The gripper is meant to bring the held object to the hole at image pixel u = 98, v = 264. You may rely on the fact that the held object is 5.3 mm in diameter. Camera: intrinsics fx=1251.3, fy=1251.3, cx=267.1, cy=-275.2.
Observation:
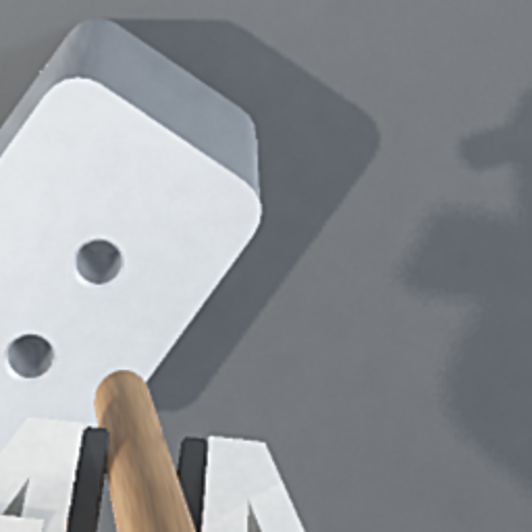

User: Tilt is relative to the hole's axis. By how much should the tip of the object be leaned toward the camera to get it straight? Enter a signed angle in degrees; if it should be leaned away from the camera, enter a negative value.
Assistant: 17°
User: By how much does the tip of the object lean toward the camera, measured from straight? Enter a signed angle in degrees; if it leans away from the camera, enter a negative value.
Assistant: -17°
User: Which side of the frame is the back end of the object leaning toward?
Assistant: Right
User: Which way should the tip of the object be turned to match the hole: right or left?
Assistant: Right
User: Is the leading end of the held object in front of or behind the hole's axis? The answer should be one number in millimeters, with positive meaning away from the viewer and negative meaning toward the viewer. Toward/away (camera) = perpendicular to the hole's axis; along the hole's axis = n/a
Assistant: -6
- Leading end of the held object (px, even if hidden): x=121, y=398
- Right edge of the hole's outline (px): x=121, y=267
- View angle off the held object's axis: 17°
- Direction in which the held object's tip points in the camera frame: [-0.19, 0.20, 0.96]
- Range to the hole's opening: 17.2 cm
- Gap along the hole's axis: 36 mm
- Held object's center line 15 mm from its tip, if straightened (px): x=106, y=507
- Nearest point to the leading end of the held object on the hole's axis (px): x=61, y=453
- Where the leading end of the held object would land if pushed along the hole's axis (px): x=144, y=221
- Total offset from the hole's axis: 8 mm
